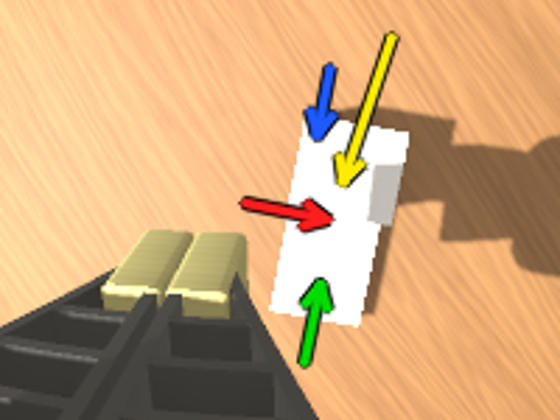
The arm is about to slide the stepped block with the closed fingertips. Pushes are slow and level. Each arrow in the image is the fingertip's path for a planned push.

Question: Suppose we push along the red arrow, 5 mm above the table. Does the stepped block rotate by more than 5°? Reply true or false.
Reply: true
